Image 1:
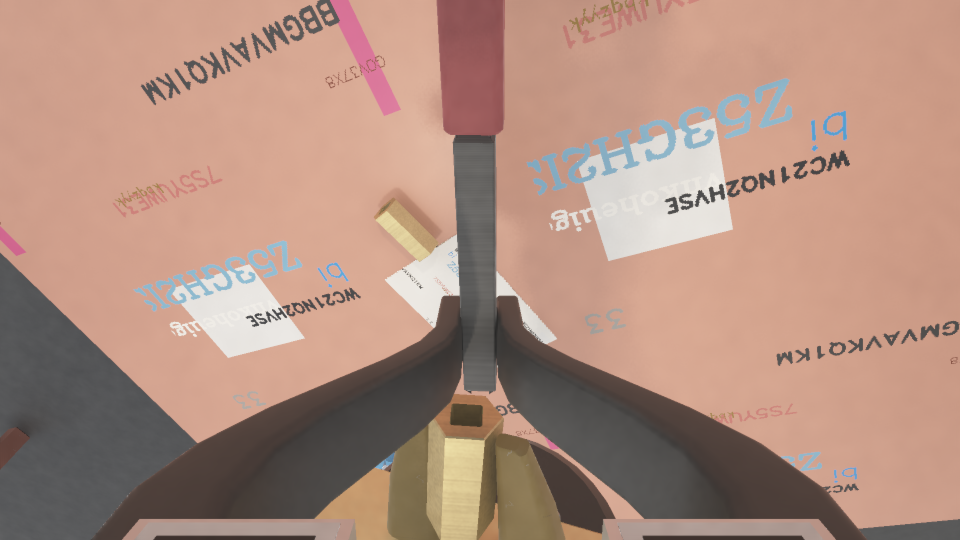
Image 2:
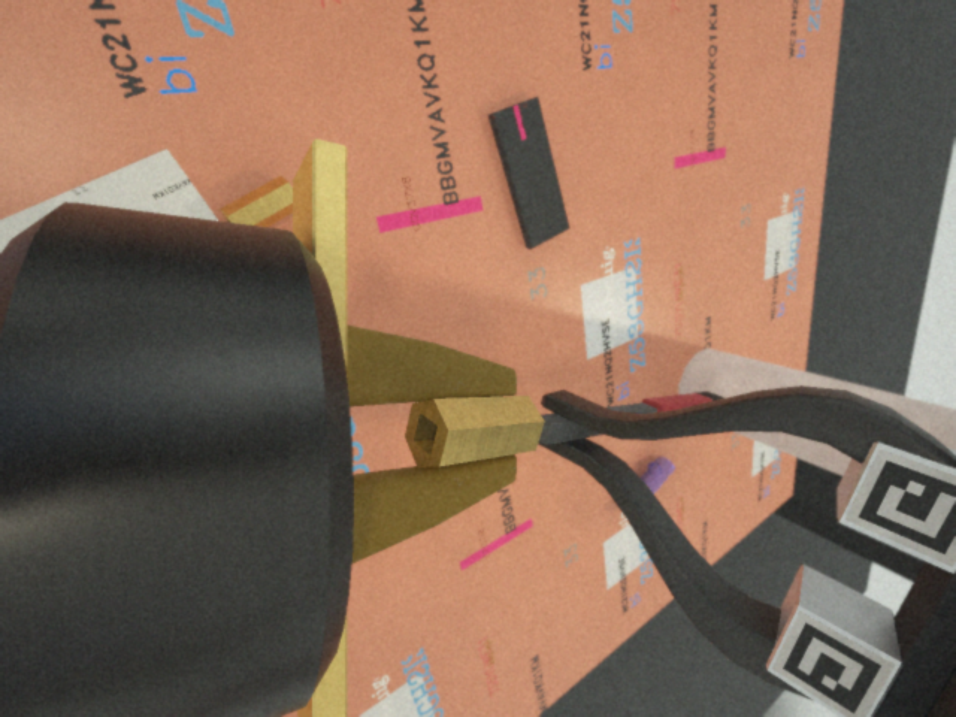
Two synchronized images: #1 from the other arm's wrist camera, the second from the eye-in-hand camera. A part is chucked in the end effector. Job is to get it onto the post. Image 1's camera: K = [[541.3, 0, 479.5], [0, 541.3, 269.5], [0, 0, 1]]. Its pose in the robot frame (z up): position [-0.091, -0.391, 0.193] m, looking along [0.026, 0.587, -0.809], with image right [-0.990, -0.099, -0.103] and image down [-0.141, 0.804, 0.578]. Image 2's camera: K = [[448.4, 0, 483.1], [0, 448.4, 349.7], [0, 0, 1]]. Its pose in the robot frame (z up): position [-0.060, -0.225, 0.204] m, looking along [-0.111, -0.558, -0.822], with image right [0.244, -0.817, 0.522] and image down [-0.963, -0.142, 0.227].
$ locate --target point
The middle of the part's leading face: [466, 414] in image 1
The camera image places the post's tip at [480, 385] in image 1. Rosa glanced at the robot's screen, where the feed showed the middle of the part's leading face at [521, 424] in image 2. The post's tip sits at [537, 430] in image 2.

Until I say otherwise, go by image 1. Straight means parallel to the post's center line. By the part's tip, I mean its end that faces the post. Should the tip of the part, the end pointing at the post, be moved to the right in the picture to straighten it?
No

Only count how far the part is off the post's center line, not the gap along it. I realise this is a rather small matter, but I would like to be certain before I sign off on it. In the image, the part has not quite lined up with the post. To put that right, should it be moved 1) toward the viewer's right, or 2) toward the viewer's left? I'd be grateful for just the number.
1

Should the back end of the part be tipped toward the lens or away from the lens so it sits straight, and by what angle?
Away from the lens, 5°

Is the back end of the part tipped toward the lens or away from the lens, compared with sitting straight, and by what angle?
Toward the lens, 5°

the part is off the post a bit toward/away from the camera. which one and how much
toward, 1 mm
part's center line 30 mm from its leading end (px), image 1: [460, 515]
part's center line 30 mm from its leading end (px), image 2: [426, 433]
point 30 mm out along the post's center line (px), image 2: [442, 444]
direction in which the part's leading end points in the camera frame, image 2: [0.73, 0.05, 0.69]
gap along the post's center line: 7 mm
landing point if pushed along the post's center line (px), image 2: [542, 421]
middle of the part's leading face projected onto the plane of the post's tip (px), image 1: [465, 388]

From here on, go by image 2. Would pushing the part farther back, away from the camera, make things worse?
No

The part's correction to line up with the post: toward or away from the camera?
Away
